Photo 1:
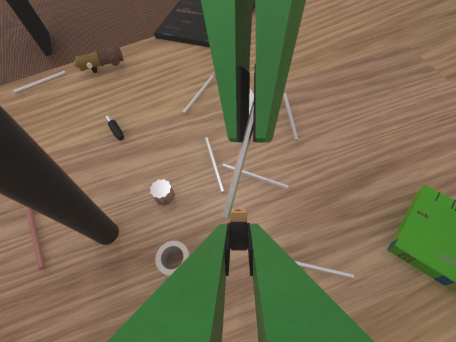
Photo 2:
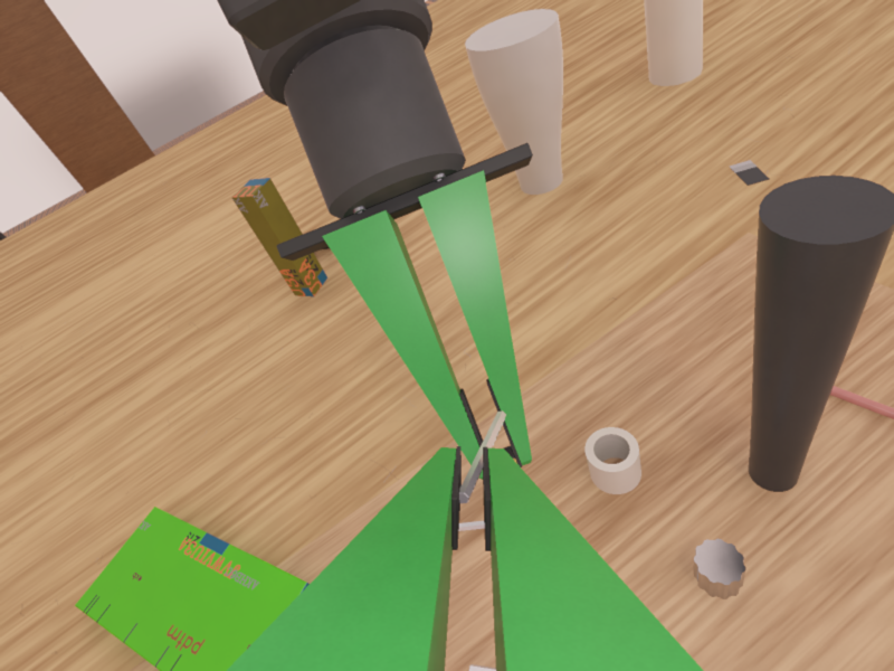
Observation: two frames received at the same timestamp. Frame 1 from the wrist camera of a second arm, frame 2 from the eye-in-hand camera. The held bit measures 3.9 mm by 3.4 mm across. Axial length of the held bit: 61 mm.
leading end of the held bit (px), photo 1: (225, 217)
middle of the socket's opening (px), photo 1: (238, 210)
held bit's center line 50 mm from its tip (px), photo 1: (251, 123)
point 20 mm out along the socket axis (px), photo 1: (237, 177)
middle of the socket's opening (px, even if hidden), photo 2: (508, 478)
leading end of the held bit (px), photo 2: (501, 415)
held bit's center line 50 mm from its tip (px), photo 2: (471, 479)
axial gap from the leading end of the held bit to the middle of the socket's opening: 3 mm
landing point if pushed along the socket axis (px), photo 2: (500, 413)
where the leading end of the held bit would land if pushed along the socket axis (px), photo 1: (225, 222)
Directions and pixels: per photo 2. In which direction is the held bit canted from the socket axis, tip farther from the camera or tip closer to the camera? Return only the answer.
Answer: closer
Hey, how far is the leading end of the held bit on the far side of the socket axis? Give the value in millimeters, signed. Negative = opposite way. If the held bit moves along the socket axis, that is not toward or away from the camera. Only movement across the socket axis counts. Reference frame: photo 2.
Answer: -26
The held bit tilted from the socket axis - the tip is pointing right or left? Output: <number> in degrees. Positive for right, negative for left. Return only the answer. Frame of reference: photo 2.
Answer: 16
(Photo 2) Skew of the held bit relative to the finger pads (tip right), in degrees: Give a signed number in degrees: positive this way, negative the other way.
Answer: 13
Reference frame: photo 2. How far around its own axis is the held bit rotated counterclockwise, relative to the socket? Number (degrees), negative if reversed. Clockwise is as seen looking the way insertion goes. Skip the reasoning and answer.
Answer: -6
